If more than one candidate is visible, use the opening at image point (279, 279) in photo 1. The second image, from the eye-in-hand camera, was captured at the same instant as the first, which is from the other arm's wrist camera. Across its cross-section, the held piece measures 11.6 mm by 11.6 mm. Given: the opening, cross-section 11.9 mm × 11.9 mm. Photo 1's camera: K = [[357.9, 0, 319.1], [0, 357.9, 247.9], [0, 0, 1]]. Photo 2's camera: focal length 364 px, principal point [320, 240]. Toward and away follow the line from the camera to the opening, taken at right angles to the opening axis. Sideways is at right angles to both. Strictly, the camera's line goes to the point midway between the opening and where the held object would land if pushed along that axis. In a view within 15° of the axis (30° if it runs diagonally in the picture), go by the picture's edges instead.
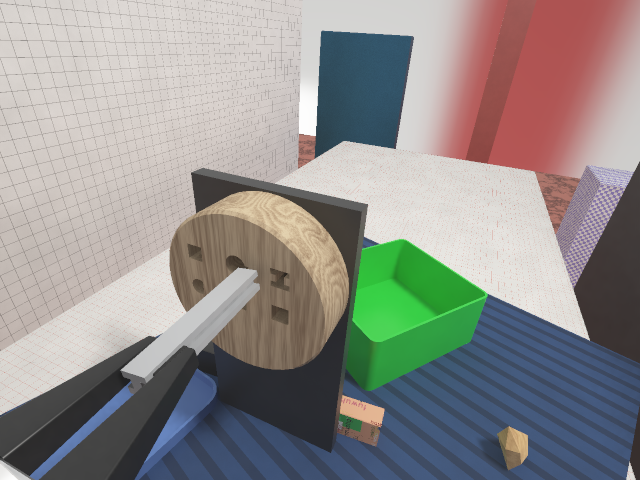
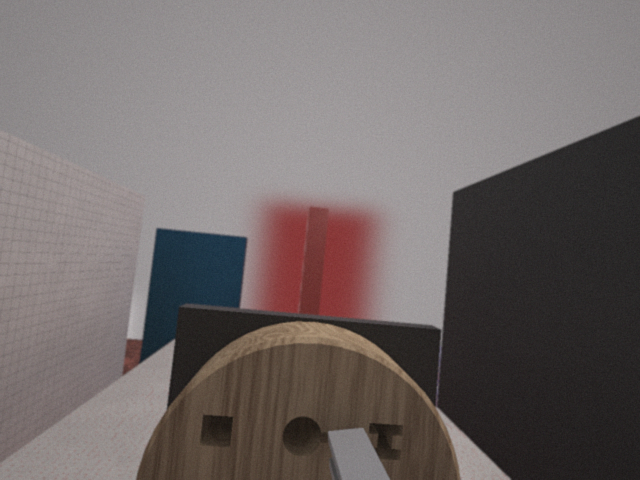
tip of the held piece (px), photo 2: [346, 448]
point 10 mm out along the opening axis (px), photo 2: [392, 457]
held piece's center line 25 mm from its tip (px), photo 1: [221, 305]
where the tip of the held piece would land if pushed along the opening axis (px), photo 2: [343, 437]
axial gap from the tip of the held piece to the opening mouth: 7 mm
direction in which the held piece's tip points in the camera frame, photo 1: [0.37, -0.44, 0.82]
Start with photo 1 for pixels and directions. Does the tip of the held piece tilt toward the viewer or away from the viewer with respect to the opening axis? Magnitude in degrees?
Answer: away, 2°
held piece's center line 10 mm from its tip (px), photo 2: [352, 465]
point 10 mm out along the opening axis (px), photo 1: [270, 289]
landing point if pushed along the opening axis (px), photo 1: [256, 271]
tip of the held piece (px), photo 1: [249, 278]
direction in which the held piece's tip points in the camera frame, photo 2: [-0.11, 0.06, 0.99]
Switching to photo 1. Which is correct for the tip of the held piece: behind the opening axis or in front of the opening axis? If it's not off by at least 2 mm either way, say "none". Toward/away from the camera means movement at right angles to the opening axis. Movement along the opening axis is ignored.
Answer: behind
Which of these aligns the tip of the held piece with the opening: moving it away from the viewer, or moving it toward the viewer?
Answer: toward
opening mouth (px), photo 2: [384, 441]
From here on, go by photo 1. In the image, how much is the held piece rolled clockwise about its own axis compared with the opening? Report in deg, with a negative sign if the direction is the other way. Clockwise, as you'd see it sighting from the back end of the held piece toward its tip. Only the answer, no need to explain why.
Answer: -8
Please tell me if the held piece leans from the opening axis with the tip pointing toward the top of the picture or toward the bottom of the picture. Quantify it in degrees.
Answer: up, 1°
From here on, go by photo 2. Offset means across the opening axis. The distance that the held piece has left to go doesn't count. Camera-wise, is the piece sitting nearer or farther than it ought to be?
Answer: nearer
